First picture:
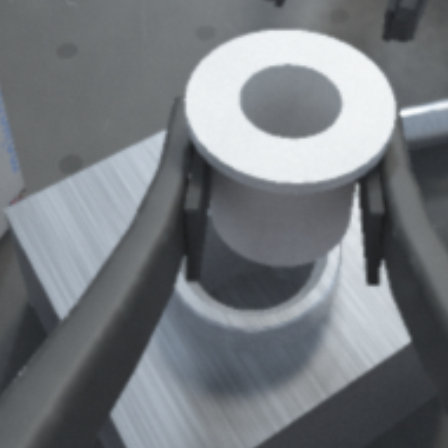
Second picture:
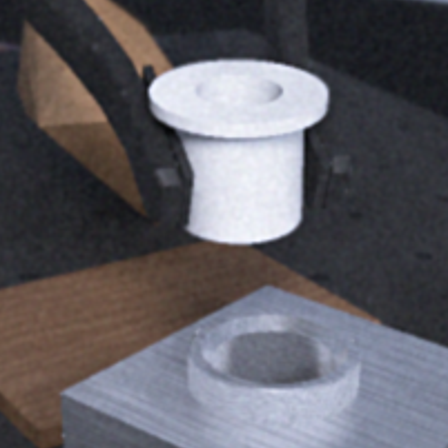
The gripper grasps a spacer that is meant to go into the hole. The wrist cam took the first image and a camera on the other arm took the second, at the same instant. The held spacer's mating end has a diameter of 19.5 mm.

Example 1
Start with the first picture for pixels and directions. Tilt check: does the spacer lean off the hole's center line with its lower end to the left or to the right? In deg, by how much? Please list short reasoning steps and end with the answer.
Lower end at (281, 205)
20 mm back along its center line: (290, 102)
If it were straight, that would be at (282, 111)
The difference has a component of 8.2 px to the right
At about 8.0 px/mm, that's 8.2 / 8.0 = 1.0 mm
Its top leans asin(1.0 / 20) = 3° that way, so its lower end points to the left
Answer: 3 deg left
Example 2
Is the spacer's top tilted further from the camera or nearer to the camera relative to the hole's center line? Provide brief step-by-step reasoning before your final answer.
If it were straight, the spacer would be seen about 34° from end-on
It's seen about 39° from end-on
Its top leans 39 - 34 = 5° further from the camera, so its lower end points nearer to the camera
Answer: further
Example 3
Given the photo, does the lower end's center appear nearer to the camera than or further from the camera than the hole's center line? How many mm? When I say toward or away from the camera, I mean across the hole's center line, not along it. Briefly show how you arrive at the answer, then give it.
The first picture: lower end at (281, 205), hole at (253, 245)
The second picture: lower end at (239, 213), hole at (274, 347)
Let g be the gap along the axis, d the offset away from the first picture's camera, and s the offset to the right in the first picture
s ≈ 4.1 mm
In the first picture it looks 5.1 mm out along the axis: 0.53 g + 0.84 d - 0.02 s = 5.1
In the second picture it looks 20.8 mm out along the axis: 0.88 g - 0.43 d - 0.17 s = 20.8
Solving: g = 21.0 mm, d = -7.1 mm
Answer: 7.1 mm nearer
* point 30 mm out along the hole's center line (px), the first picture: (251, 122)
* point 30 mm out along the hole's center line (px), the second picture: (281, 171)
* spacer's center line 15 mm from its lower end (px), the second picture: (239, 124)
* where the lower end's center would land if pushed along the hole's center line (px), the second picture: (236, 331)
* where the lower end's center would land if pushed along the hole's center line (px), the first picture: (279, 287)
